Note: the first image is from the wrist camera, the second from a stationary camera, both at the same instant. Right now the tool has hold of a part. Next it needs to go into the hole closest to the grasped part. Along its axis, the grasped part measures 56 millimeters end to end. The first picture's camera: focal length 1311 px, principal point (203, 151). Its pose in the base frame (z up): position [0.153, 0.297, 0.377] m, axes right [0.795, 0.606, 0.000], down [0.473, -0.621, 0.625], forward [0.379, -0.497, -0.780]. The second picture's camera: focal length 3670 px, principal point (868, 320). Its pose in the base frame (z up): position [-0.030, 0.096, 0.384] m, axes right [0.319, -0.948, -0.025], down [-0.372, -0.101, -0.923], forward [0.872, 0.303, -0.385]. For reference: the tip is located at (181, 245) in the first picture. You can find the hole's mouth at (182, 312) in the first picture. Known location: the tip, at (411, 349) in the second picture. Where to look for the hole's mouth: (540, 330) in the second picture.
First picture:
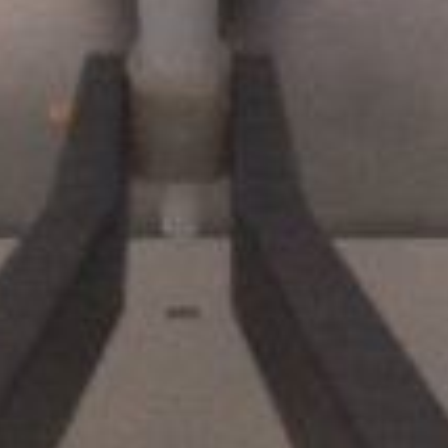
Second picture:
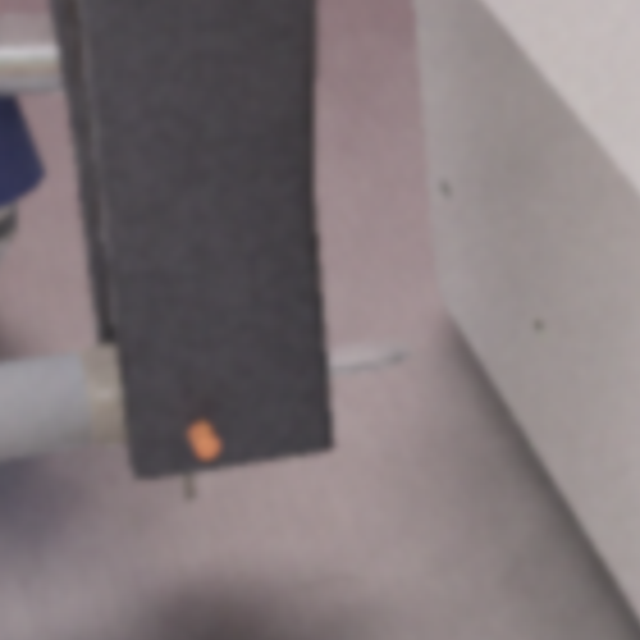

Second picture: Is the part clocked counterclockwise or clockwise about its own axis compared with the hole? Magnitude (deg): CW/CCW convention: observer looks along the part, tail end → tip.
Unclear from this view: somewhere between 27° clockwise and 5° counterclockwise. I'd look again from closer, or from another side.

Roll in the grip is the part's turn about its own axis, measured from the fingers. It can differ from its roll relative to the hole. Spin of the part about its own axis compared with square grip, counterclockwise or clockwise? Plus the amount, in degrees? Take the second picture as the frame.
Can't tell exactly from this view: probably between 23° clockwise and 8° counterclockwise. I'd look again from closer, or from another side.
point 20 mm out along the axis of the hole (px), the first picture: (180, 179)
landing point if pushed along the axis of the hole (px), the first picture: (182, 312)
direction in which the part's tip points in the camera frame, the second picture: [0.95, -0.15, 0.29]
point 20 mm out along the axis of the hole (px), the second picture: (292, 367)

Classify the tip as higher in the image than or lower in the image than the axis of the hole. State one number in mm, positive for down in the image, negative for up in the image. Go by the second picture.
0.0
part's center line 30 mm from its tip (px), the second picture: (27, 407)
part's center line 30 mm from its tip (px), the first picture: (178, 14)
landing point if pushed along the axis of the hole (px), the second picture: (540, 330)
